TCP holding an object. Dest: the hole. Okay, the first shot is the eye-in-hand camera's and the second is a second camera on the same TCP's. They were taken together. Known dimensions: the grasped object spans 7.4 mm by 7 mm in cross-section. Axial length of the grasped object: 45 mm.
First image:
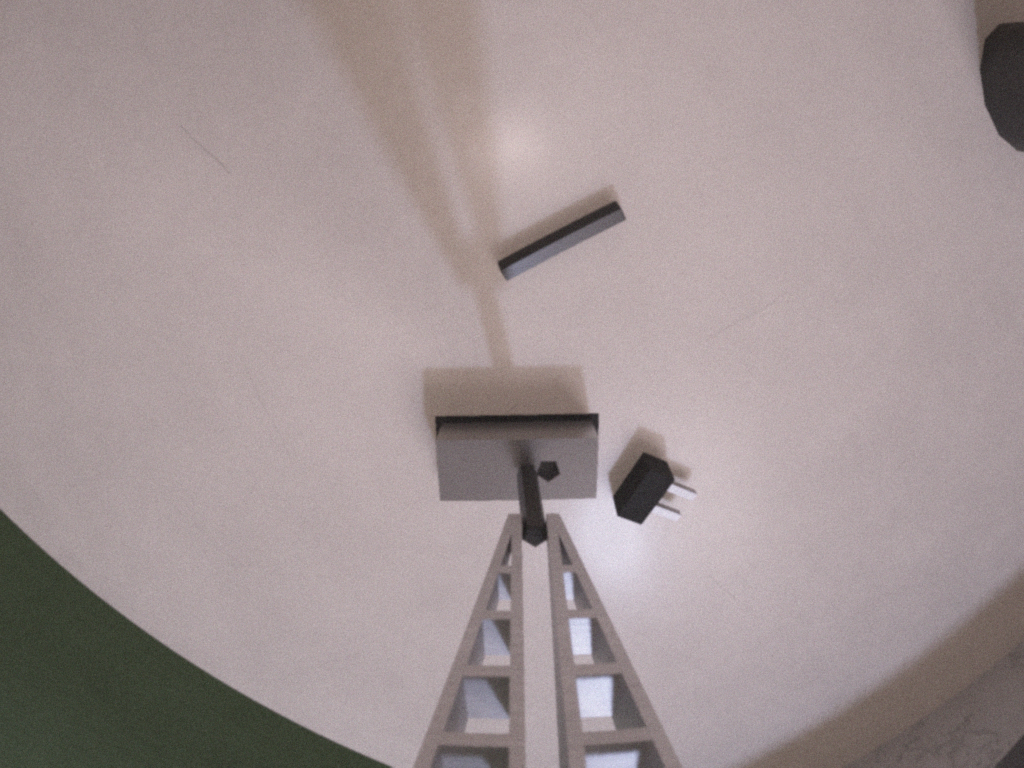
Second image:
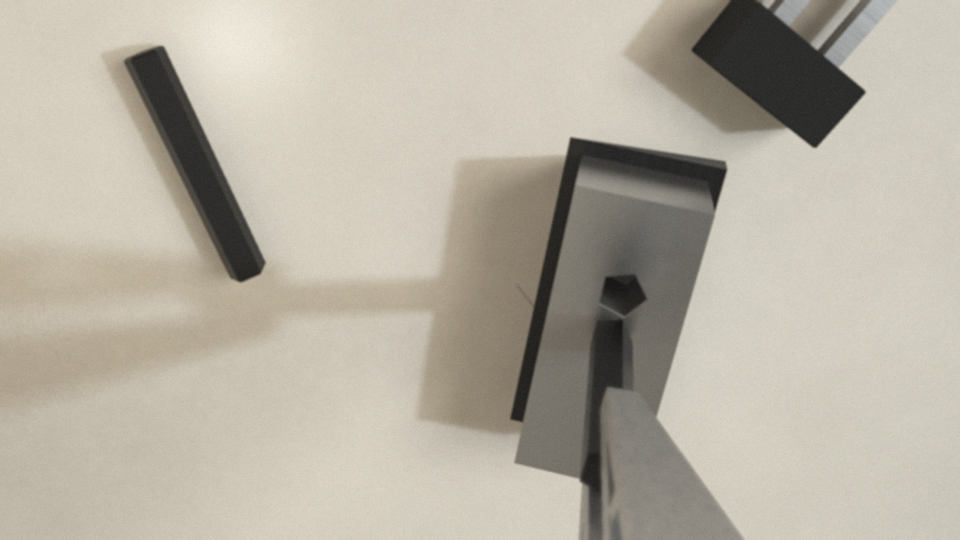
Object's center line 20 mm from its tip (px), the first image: (530, 497)
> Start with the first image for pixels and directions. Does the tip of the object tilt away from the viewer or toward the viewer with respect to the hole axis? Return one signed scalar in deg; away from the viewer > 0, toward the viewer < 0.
-1
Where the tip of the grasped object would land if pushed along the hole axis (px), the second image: (611, 332)
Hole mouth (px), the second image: (622, 294)
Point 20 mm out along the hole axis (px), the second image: (619, 346)
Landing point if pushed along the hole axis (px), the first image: (526, 470)
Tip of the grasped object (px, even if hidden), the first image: (527, 472)
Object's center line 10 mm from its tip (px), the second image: (610, 360)
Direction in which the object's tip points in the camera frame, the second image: [0.15, -0.34, 0.93]
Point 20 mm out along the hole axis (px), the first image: (551, 495)
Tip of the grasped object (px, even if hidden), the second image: (611, 335)
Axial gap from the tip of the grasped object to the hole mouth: 1.3 mm
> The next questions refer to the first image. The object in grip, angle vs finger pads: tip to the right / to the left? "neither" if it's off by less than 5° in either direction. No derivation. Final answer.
neither
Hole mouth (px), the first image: (548, 470)
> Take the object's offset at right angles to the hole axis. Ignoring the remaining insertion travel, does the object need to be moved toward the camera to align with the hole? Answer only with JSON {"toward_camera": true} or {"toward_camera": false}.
{"toward_camera": false}
